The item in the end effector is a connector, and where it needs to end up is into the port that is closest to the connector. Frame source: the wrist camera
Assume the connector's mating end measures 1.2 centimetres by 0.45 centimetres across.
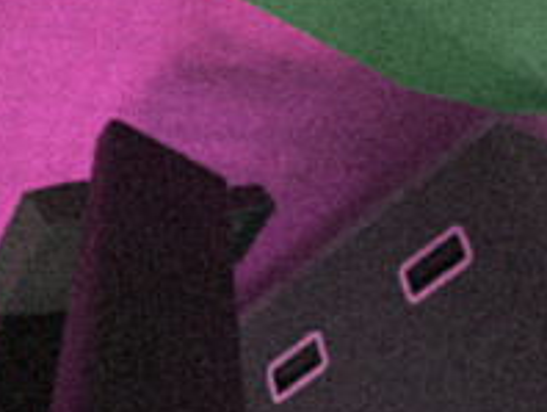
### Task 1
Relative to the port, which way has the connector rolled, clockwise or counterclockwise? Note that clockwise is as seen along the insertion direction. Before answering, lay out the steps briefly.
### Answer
Across its tip, its midline runs from (243, 212) to (259, 235)
Matched to the port, that would run from (244, 210) to (258, 237)
So it's rolled about 11° counterclockwise
Final answer: counterclockwise
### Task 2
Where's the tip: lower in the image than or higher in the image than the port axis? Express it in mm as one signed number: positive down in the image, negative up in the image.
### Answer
+2.4
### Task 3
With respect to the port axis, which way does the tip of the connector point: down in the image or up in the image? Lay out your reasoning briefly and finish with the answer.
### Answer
Tip at (251, 223)
30 mm back along its center line: (75, 245)
If it were straight, that would be at (73, 169)
The difference has a component of 71.5 px down in the image
At about 8.05 px/mm, that's 71.5 / 8.05 = 8.9 mm
Its tail end leans asin(8.9 / 30) = 17° that way, so its tip points up in the image
Final answer: up
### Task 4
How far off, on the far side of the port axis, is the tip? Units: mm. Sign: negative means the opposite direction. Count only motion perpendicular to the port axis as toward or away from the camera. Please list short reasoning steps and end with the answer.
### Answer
Tip at (251, 223), port at (434, 264)
Gap along the axis ≈ 42.8 mm
Pushed straight in, it lands at (453, 285)
Its miss has a component of 23.5 px toward the camera
Scale that way ≈ 4.67 px/mm
Offset = 23.5 / 4.67 = 5.0 mm
Final answer: -5.0
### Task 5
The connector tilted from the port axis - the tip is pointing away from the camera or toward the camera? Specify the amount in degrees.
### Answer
away, 7°
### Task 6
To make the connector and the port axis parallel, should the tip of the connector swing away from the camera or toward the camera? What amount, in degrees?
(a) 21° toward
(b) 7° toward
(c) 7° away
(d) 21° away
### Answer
b
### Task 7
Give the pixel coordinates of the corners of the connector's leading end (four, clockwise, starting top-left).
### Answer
(261, 182), (279, 205), (240, 264), (224, 241)
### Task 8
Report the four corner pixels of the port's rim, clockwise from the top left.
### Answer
(403, 270), (457, 230), (467, 257), (412, 297)
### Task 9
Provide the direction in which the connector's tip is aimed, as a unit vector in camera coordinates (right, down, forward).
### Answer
[0.76, 0.03, 0.65]
